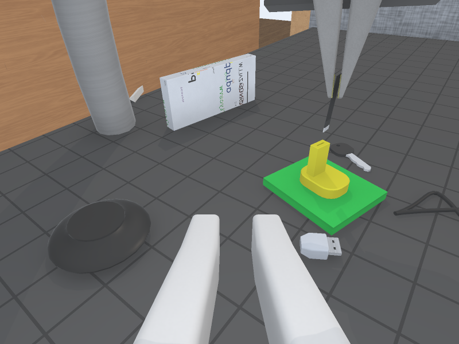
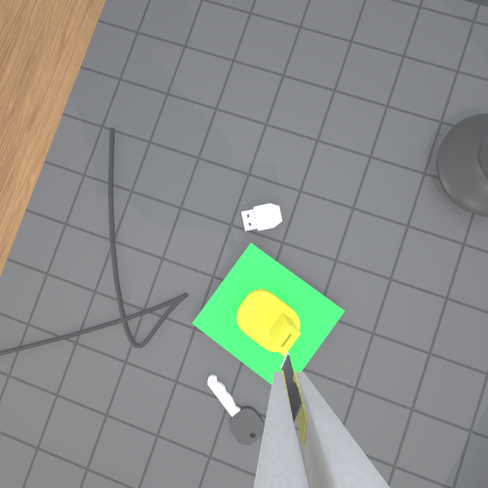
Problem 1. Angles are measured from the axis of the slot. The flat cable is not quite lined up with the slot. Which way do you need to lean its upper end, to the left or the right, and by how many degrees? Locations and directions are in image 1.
To the left, 3°
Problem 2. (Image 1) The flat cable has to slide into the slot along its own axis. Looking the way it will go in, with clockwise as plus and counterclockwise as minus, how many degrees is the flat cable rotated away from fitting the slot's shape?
-12°
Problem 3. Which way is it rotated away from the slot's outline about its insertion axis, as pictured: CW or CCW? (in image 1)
CCW
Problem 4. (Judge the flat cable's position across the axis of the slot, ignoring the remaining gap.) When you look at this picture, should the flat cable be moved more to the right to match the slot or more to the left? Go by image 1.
left
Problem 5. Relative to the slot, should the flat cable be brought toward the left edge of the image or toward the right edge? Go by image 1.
It should be brought toward the left edge.
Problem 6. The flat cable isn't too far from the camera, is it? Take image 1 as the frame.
Yes, it is.
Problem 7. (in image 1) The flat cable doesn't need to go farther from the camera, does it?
No, it doesn't.
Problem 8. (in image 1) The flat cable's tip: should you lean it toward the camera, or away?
toward
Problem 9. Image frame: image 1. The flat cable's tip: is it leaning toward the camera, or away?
away
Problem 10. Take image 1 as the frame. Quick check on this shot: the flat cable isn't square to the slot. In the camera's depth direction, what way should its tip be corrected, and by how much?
Toward the camera, 5°
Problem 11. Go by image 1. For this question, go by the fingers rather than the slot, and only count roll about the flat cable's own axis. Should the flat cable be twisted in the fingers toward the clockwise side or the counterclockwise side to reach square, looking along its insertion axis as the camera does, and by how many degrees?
the counterclockwise side, 25 degrees
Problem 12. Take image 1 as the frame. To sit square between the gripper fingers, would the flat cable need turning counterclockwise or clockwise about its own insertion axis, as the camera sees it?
Counterclockwise
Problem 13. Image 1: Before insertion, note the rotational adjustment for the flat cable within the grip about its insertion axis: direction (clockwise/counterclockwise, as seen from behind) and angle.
Counterclockwise, 25°
